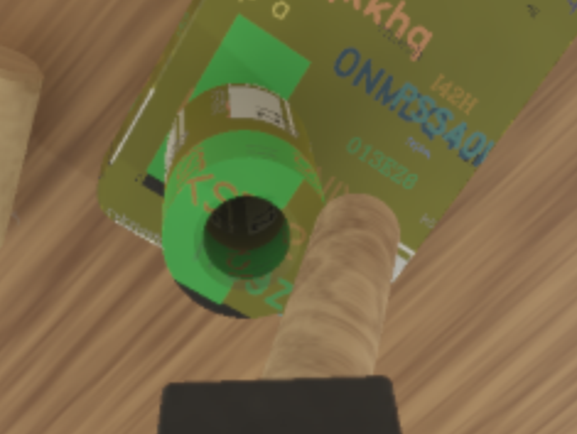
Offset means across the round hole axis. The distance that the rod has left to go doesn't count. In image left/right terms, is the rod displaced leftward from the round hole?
No

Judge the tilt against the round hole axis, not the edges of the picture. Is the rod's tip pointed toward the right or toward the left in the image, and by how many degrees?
Toward the right, 13°
